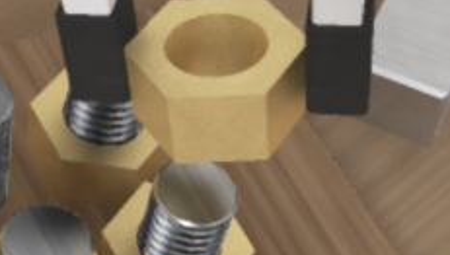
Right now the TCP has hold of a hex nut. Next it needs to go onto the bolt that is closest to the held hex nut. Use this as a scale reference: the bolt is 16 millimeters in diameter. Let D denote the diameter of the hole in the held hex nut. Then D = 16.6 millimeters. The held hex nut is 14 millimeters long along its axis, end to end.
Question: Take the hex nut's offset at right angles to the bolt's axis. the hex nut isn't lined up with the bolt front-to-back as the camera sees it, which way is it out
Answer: back, away from the camera
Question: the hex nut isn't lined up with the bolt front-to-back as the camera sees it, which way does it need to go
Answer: forward, toward the camera
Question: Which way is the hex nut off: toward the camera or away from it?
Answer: Away from the camera, 4 mm.
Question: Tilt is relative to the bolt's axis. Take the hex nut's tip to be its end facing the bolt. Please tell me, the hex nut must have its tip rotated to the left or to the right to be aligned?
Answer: To the left.
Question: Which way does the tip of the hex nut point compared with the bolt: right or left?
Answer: Right
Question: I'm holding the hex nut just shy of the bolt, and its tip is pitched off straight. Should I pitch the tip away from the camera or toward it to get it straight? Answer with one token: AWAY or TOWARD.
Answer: AWAY
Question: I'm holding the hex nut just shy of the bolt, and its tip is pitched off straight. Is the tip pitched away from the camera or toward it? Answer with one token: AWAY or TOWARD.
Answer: TOWARD
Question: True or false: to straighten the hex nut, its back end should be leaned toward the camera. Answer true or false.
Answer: true
